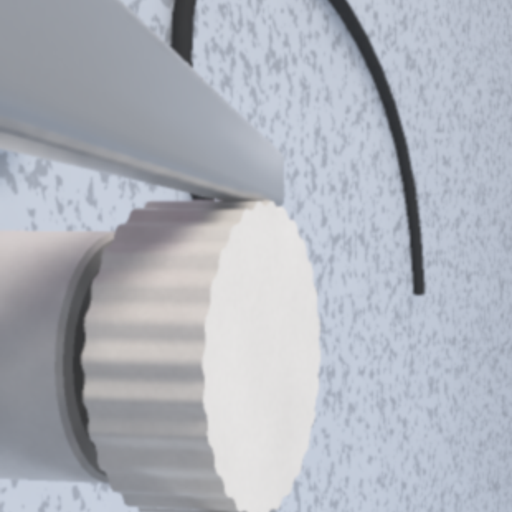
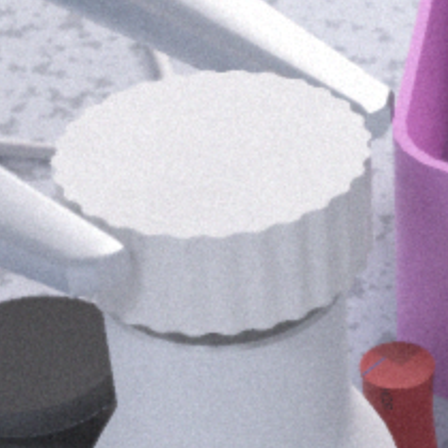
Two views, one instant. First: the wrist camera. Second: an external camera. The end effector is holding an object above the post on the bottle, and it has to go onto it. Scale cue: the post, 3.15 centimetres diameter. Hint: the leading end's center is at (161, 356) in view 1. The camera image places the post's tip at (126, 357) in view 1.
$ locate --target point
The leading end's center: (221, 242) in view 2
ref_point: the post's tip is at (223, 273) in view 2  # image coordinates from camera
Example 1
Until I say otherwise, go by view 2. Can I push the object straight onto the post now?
Yes. It's lined up and straight, so guide it straight on.
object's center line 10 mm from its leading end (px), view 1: (237, 358)
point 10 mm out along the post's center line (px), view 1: (201, 359)
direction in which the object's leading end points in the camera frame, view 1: [-0.99, -0.02, 0.17]
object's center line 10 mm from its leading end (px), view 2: (215, 175)
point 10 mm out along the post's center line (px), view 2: (216, 208)
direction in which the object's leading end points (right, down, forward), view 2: [0.00, 0.79, 0.61]
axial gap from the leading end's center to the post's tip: 0.47 cm
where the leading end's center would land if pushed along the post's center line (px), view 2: (224, 272)
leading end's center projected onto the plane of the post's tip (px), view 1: (126, 355)
